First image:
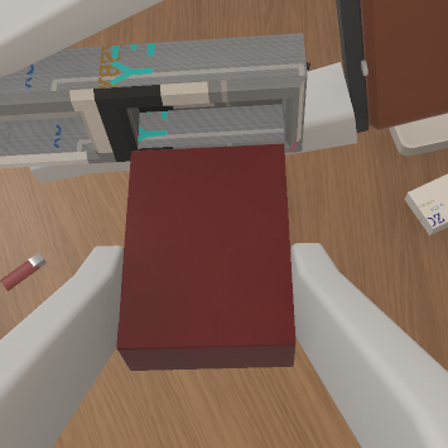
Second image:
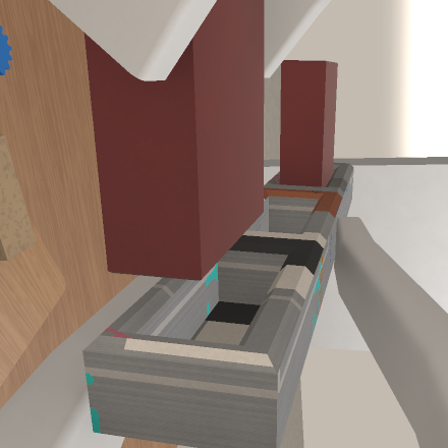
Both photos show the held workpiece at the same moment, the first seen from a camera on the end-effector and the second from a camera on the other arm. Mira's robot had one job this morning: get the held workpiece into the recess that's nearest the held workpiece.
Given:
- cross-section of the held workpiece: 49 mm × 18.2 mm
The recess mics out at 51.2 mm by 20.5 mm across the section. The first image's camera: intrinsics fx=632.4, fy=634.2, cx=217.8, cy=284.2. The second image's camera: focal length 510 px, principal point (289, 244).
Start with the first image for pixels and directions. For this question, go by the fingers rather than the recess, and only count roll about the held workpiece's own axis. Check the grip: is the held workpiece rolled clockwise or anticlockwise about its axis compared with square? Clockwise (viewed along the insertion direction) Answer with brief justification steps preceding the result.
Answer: Across its leading end, its midline runs from (138, 167) to (282, 160)
Square in the fingers, that would run from (137, 164) to (281, 163)
So it's rolled about 4° anticlockwise
=> Anticlockwise

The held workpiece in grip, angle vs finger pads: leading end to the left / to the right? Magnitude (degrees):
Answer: 0°

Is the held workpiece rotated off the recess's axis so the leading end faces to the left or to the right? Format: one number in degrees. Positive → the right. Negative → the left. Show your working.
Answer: Leading end at (209, 163)
50 mm back along its center line: (208, 300)
If it were straight, that would be at (210, 300)
The difference has a component of 1.9 px to the left
At about 3.37 px/mm, that's 1.9 / 3.37 = 0.6 mm
Its tail end leans asin(0.6 / 50) = 1° that way, so its leading end points to the right
=> +1

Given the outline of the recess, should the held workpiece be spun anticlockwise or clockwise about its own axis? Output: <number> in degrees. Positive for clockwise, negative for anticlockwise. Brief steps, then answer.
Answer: Across its leading end, its midline runs from (138, 167) to (282, 160)
Matched to the recess, that would run from (138, 167) to (282, 160)
So it's rolled about 0°
=> 0

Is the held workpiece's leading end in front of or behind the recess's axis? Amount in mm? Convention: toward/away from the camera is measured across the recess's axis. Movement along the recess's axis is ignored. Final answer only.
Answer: Behind, 5.6 mm

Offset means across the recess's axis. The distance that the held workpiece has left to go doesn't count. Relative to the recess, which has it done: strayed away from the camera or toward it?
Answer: away

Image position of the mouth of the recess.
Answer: (208, 129)

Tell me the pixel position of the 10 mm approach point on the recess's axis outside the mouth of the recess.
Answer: (208, 153)

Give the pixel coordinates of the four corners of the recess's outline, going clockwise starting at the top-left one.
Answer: (125, 112), (286, 102), (285, 144), (137, 153)

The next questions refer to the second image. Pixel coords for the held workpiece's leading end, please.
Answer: (200, 238)

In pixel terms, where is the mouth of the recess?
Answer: (224, 280)

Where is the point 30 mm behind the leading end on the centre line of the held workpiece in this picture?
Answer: (195, 101)

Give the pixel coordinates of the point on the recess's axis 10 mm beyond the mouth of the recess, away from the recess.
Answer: (223, 239)

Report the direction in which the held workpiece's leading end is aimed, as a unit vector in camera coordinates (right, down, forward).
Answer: [-0.02, 0.95, 0.31]

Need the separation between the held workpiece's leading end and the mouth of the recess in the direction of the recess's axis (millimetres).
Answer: 9.8 mm

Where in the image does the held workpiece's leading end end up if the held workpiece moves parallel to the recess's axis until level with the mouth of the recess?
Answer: (201, 278)

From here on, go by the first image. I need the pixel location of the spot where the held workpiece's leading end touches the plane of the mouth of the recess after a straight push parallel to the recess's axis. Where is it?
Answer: (209, 140)

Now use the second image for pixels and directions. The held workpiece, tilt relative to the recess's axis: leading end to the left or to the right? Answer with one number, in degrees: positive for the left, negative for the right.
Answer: 0

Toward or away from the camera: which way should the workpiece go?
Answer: Toward the camera

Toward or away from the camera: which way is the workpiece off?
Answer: Away from the camera
